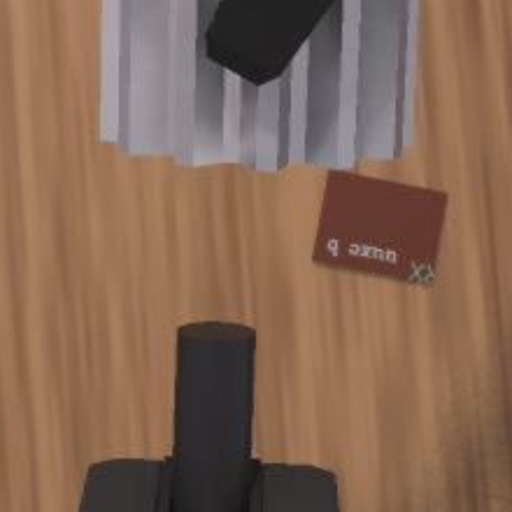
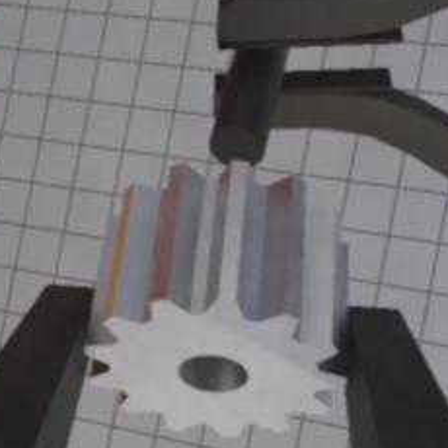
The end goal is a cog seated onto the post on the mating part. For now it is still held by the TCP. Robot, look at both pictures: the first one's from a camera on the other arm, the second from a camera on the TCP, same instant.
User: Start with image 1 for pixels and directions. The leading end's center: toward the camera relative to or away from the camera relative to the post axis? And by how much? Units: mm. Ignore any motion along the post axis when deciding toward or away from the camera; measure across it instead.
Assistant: toward, 2.1 mm
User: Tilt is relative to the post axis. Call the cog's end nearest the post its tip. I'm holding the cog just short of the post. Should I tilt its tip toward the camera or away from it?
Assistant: Toward the camera.
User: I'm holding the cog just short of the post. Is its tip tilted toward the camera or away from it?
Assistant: Away from the camera.
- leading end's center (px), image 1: (255, 138)
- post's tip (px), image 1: (216, 330)
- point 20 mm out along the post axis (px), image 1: (223, 132)
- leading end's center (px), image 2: (225, 243)
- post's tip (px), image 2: (236, 148)
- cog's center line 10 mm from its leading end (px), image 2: (219, 307)
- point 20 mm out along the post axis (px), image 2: (208, 258)
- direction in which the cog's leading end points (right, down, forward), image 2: [0.13, -0.83, 0.55]
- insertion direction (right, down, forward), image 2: [0.24, -0.81, 0.54]
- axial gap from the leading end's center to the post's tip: 19.7 mm
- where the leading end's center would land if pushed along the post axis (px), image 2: (253, 133)
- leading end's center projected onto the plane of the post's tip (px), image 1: (248, 336)
